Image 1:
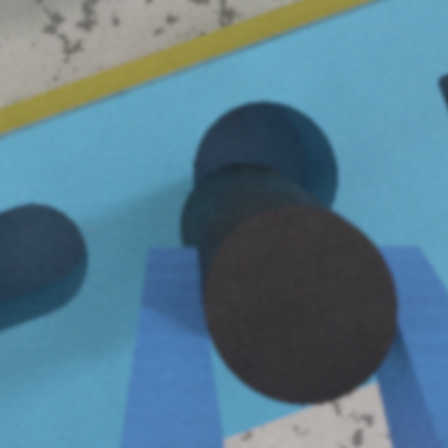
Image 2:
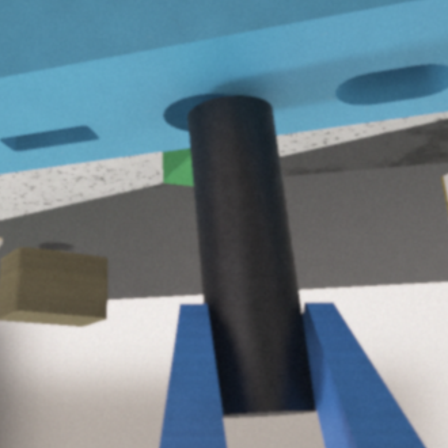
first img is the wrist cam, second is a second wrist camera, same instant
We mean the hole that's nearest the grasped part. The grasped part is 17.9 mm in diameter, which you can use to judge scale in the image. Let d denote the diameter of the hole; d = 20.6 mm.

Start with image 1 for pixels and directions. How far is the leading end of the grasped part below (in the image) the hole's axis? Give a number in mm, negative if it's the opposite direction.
7.0
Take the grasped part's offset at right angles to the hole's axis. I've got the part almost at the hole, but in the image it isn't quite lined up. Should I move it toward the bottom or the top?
top
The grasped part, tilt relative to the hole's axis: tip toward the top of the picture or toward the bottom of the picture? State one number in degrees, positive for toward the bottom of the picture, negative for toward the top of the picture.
0
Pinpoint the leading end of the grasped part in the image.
(245, 228)
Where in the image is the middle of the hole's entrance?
(265, 174)
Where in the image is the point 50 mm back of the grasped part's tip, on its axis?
(290, 290)
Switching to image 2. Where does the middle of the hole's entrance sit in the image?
(209, 114)
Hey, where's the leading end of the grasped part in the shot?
(229, 114)
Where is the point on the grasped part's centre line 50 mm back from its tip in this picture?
(258, 367)
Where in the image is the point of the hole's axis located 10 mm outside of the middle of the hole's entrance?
(212, 156)
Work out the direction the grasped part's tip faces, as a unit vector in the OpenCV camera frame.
[-0.05, -0.89, 0.45]
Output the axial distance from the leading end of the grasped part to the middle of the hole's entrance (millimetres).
3.3 mm
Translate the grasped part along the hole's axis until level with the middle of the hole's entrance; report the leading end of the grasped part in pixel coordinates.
(228, 100)
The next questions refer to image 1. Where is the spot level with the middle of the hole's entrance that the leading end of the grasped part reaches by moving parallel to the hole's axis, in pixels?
(242, 225)
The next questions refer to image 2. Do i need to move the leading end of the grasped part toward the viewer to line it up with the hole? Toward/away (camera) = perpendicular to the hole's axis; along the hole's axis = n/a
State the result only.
no
